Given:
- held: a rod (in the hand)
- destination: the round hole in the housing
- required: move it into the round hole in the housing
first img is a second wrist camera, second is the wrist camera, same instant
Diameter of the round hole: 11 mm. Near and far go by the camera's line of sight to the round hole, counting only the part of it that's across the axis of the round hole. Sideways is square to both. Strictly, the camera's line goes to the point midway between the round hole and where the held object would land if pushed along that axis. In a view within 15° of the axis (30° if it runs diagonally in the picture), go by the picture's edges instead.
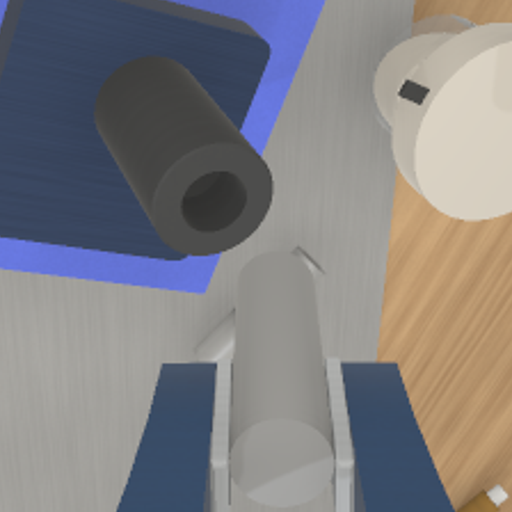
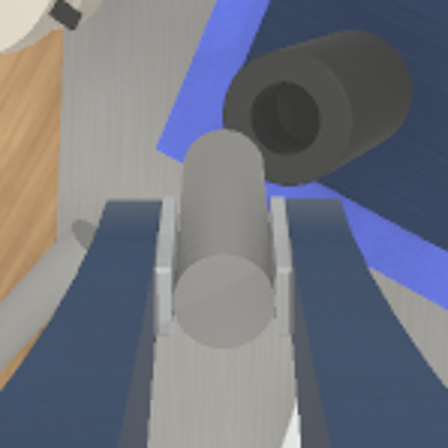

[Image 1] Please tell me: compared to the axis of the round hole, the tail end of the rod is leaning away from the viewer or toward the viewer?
toward
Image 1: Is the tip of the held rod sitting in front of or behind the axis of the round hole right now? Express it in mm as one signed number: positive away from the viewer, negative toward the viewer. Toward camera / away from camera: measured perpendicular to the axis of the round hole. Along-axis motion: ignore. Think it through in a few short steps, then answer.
Image 1: tip at (275, 286), round hole at (214, 202)
Image 2: tip at (223, 167), round hole at (285, 118)
Let g be the gap along the axis, d the offset away from image 1's camera, and s the offset to the right in image 1
s ≈ 0.2 mm
In image 1 it looks 14.0 mm out along the axis: 0.59 g + 0.8 d = 14.0
In image 2 it looks 2.7 mm across the axis (down is positive): -1.0 d + 0.05 s = 2.7
Solving: g = 27.4 mm, d = -2.7 mm
Answer: -2.7
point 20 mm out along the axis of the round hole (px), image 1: (262, 271)
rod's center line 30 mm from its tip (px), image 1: (279, 414)
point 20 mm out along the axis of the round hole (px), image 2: (235, 139)
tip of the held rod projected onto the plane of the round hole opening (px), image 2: (292, 135)
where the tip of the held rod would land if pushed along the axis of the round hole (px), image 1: (207, 189)
